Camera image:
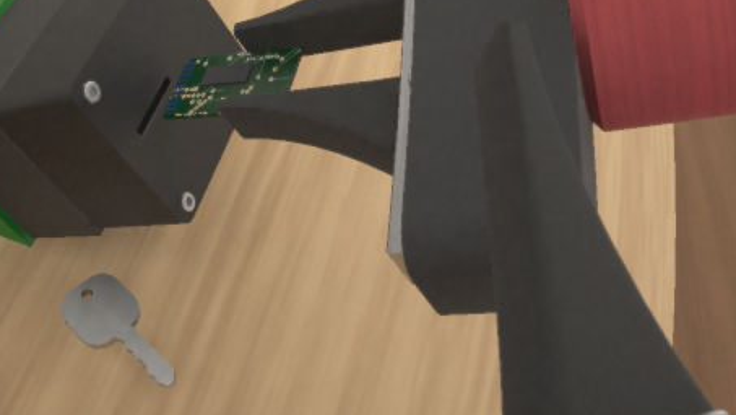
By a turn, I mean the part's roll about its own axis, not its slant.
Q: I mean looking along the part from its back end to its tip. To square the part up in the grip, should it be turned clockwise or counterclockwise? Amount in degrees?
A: counterclockwise, 6°
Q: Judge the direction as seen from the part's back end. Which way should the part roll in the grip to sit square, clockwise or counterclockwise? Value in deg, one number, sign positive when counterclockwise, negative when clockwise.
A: 6
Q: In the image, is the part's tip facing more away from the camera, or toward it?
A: away
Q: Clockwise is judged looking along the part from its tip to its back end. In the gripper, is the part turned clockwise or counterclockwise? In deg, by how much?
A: counterclockwise, 6°
